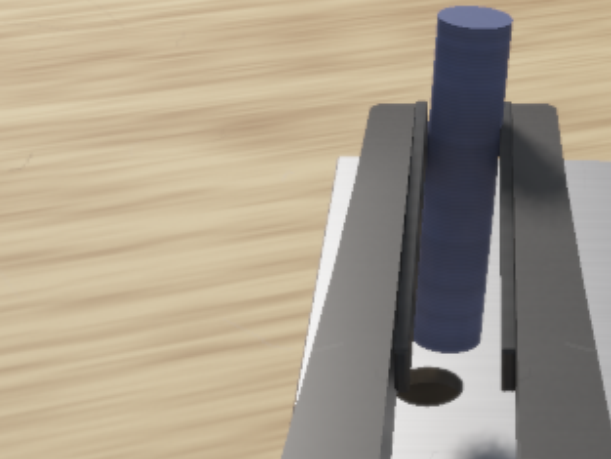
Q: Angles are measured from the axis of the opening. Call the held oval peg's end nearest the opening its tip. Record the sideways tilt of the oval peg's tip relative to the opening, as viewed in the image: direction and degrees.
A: Left, 4°
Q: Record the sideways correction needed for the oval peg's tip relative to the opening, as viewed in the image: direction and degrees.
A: Right, 4°
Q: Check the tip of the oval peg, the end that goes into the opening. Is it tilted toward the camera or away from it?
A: Toward the camera
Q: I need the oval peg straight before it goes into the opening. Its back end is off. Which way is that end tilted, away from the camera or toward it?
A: Away from the camera.
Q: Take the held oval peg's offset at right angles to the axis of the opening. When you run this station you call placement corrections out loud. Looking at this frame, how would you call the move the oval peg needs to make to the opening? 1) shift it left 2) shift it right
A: 1
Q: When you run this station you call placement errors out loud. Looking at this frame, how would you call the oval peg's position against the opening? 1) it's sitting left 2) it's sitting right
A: 2
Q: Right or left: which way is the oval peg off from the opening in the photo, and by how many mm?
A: Right, 3 mm
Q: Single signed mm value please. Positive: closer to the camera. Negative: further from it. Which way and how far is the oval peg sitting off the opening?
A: 2
